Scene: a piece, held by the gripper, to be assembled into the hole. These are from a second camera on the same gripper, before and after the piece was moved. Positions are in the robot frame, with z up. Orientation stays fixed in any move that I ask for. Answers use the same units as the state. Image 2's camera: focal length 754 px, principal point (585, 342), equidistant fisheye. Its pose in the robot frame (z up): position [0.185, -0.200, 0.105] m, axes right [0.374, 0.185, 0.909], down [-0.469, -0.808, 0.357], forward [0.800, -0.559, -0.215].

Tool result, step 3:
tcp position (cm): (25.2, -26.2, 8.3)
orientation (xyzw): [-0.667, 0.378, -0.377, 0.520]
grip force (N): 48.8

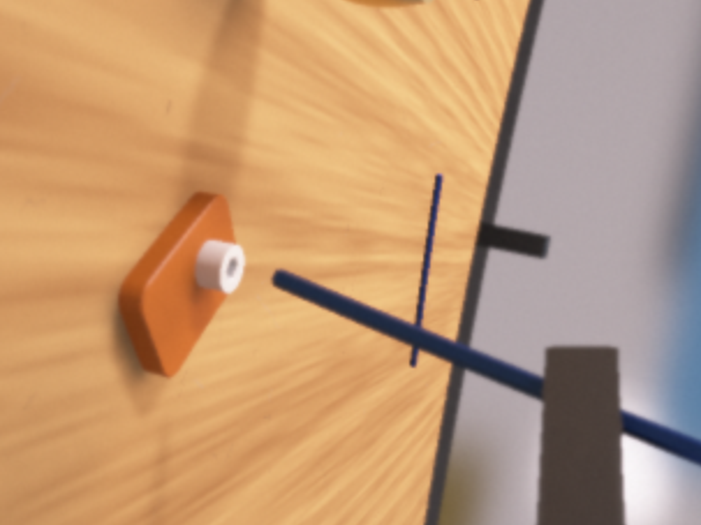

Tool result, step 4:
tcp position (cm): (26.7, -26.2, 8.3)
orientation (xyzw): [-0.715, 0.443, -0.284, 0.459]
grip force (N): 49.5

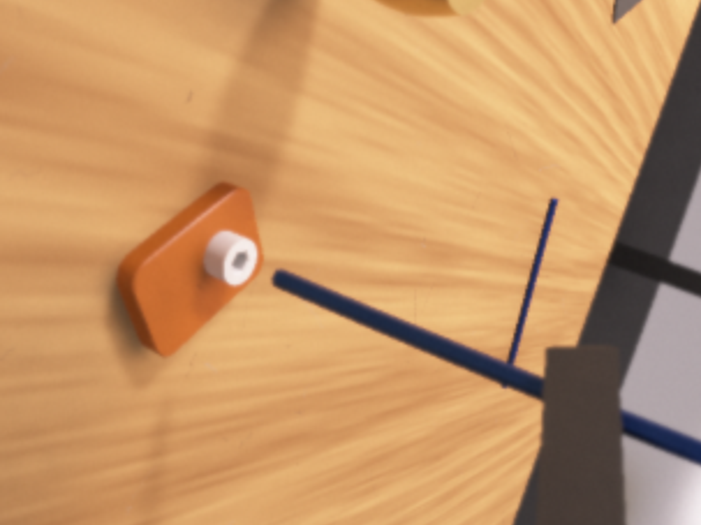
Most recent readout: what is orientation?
[-0.715, 0.443, -0.284, 0.459]

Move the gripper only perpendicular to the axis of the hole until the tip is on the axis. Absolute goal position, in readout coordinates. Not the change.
(26.7, -26.2, 8.3)
